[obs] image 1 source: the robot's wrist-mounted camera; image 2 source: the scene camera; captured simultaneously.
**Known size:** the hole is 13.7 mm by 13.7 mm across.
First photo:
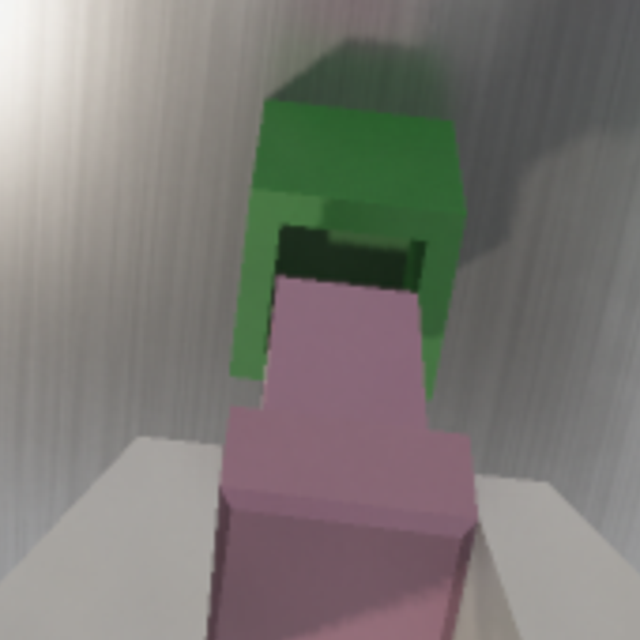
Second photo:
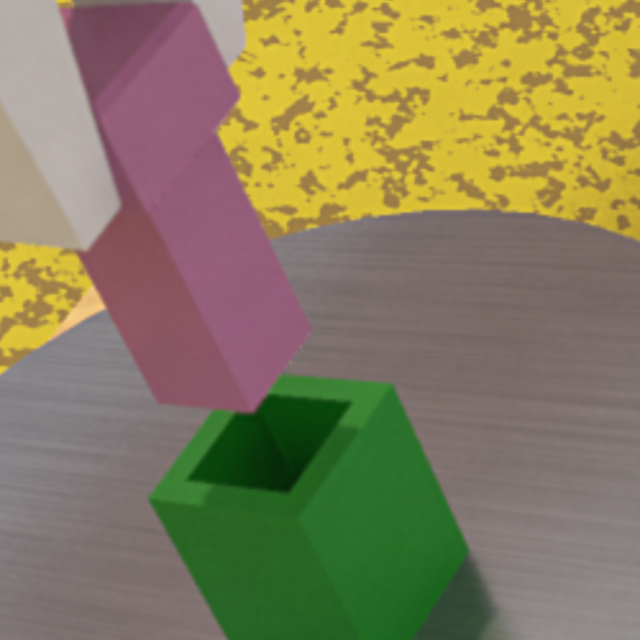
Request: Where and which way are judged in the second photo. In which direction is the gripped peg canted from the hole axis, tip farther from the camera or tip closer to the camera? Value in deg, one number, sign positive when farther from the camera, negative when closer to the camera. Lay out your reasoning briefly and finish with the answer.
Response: Tip at (237, 372)
30 mm back along its center line: (117, 139)
If it were straight, that would be at (117, 139)
The difference has a component of 0.0 px farther from the camera
At about 4.93 px/mm, that's 0.0 / 4.93 = 0.0 mm
Its tail end leans asin(0.0 / 30) = 0° that way
=> 0
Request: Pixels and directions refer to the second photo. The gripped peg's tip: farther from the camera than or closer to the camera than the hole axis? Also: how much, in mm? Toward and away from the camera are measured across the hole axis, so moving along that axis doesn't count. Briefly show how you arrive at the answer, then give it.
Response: The second photo: tip at (237, 372), hole at (268, 441)
The first photo: tip at (338, 342), hole at (343, 298)
Let g be the gap along the axis, d the offset away from the second photo's camera, and s the offset to the right in the second photo
s ≈ 0.4 mm
In the second photo it looks 7.7 mm out along the axis: 0.81 g + 0.58 d = 7.7
In the first photo it looks -0.4 mm across the axis (right is positive): -0.75 d - 0.67 s = -0.4
Solving: g = 9.4 mm, d = 0.2 mm
=> farther, 0.2 mm
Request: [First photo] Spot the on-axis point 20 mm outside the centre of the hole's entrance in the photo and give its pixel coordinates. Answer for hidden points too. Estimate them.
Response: (341, 403)
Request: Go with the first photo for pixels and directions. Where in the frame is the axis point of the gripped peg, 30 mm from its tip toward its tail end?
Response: (333, 532)
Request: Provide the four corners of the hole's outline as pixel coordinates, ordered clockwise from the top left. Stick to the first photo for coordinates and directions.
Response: (280, 223), (427, 241), (404, 369), (263, 352)
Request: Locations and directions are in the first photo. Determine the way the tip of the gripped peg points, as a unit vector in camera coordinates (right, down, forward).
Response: [0.09, -0.48, 0.87]
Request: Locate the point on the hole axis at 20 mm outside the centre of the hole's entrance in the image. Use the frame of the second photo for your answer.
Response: (194, 295)
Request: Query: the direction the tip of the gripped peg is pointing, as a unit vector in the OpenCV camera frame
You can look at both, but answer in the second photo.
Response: [0.42, 0.70, 0.57]
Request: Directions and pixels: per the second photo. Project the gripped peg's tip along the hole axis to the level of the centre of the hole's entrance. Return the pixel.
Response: (271, 438)
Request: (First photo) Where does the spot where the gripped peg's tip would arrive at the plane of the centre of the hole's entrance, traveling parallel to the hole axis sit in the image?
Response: (339, 297)
